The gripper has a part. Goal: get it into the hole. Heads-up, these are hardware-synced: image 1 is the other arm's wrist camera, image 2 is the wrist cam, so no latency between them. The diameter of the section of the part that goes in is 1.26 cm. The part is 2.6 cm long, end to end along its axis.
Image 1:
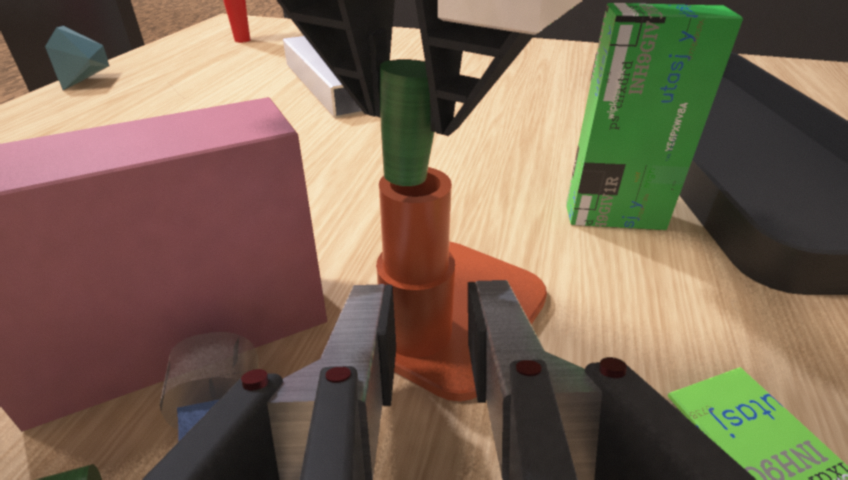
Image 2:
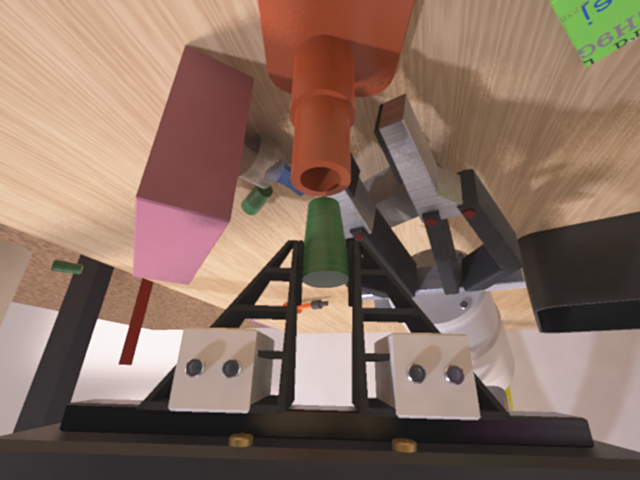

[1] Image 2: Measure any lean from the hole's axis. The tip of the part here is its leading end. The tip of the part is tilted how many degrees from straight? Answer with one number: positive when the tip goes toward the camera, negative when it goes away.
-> -4°

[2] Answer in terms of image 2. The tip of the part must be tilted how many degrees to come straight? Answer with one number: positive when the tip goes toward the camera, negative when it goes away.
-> +4°

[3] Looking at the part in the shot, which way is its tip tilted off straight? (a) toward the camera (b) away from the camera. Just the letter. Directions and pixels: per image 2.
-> b

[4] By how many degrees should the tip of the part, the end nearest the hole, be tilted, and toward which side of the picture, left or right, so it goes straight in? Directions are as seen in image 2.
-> 2° to the right

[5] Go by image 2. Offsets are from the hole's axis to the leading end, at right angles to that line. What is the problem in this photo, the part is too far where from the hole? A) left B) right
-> B

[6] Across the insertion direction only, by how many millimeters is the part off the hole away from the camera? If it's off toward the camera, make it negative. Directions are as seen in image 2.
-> +6.4 mm

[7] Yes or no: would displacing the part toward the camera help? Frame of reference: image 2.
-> Yes

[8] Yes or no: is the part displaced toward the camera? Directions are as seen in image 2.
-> No
